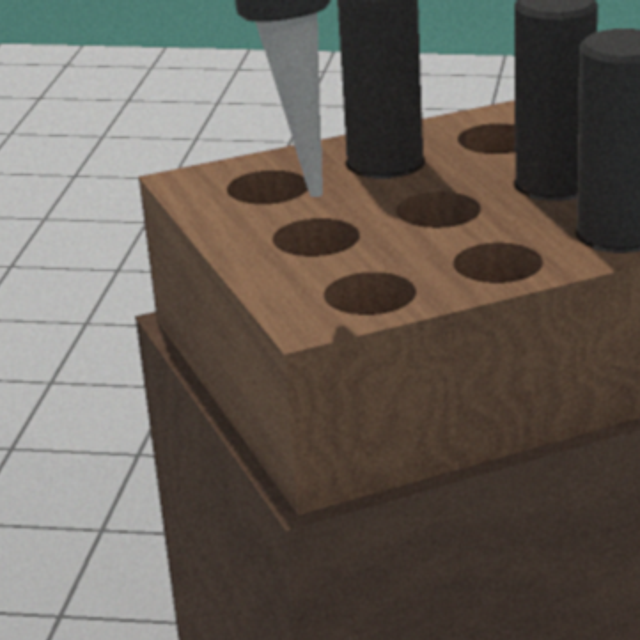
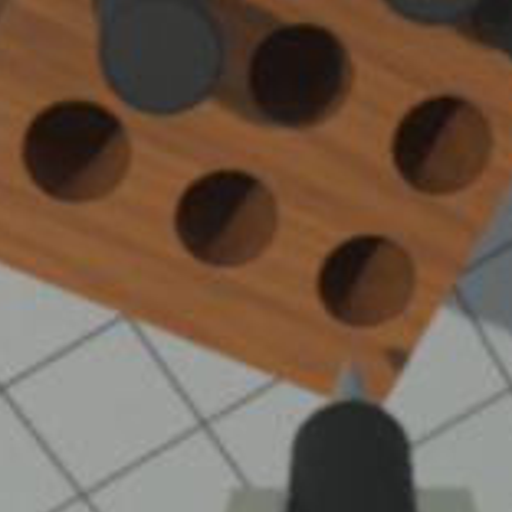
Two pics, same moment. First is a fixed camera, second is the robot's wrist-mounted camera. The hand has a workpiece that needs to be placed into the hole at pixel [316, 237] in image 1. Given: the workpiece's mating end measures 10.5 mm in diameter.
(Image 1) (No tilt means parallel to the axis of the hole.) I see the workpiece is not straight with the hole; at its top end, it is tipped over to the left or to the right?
It is tipped to the left.

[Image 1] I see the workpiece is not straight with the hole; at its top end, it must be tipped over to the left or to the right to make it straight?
It must be tipped to the right.

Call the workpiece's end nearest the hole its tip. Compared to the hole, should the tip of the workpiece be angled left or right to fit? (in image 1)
Left.

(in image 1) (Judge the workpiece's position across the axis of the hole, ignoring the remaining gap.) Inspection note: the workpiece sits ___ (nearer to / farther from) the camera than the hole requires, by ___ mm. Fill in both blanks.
Nearer to, 24.2 mm

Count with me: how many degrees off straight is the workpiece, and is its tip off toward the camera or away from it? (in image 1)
9 degrees, toward the camera.

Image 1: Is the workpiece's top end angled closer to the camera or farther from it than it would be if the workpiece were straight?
It's angled farther from the camera.
